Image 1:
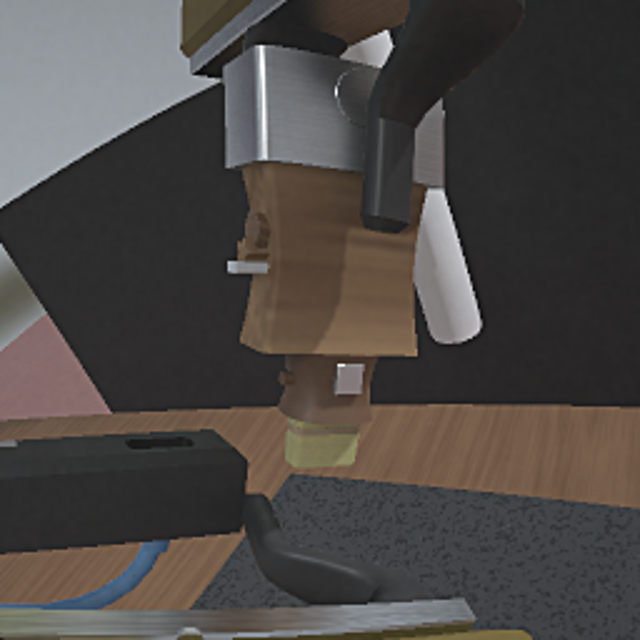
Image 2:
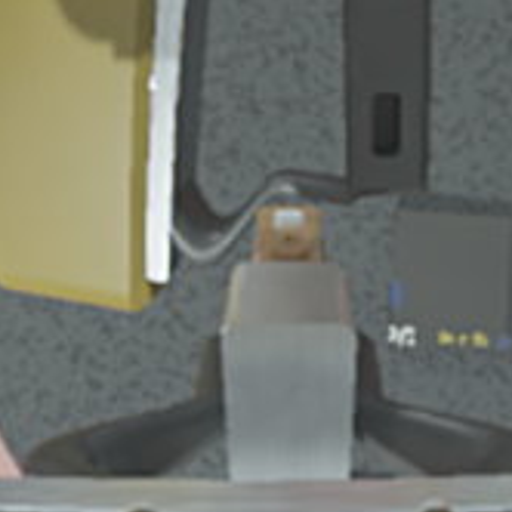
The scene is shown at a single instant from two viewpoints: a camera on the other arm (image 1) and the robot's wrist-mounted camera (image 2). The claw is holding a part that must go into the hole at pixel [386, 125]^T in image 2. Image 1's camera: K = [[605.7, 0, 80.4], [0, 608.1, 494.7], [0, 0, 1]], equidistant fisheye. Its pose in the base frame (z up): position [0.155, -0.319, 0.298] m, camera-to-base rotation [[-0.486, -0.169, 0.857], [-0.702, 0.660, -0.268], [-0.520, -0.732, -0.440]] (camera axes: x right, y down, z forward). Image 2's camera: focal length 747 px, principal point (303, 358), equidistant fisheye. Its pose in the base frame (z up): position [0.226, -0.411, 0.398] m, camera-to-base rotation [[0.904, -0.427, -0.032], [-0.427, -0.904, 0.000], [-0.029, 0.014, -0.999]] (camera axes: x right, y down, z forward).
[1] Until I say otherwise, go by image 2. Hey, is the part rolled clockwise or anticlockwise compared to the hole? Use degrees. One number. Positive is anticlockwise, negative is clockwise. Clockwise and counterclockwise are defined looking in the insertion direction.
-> -2.3

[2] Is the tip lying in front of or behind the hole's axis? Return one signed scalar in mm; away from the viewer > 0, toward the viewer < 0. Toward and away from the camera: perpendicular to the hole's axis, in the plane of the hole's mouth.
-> 22.1

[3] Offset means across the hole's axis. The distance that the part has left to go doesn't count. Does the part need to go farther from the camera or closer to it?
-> Closer to the camera, by 22.1 mm.

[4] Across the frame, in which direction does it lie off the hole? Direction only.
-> left

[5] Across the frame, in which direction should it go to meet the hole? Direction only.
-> right
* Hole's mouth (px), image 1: (160, 443)
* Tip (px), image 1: (319, 461)
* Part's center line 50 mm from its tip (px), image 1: (337, 195)
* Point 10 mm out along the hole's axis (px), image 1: (161, 397)
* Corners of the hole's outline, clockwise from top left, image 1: (123, 440), (187, 436), (197, 446), (130, 449)
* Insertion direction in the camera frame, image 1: [0.01, 0.92, 0.40]
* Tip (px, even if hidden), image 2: (289, 241)
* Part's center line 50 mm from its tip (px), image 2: (289, 356)
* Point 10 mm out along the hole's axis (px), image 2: (392, 137)
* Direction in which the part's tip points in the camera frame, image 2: [-0.02, -0.52, 0.85]
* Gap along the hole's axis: 2.3 mm
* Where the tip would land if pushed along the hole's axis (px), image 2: (289, 238)
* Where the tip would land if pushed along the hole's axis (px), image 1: (318, 473)

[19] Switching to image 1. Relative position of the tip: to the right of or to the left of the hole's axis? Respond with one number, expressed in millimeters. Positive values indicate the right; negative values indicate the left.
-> 32.9
